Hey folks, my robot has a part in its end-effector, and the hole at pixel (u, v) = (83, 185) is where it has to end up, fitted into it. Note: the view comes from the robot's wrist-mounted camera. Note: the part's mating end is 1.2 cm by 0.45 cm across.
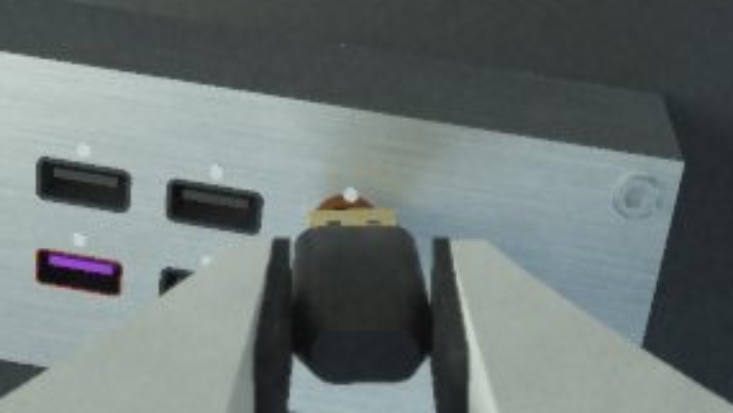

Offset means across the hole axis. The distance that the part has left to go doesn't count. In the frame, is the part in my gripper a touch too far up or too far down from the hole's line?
down
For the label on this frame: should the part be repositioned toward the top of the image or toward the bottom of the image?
Top
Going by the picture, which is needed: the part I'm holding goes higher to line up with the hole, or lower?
higher
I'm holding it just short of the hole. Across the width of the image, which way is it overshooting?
To the right.
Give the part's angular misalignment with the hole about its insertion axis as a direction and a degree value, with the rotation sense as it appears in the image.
anticlockwise 7.4 deg
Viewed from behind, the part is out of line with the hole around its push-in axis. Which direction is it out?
Counterclockwise
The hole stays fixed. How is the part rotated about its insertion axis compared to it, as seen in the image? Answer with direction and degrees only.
counterclockwise 7.4 degrees
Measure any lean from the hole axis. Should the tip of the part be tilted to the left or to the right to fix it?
The tip should be tilted to the right.
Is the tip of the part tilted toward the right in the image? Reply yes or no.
no
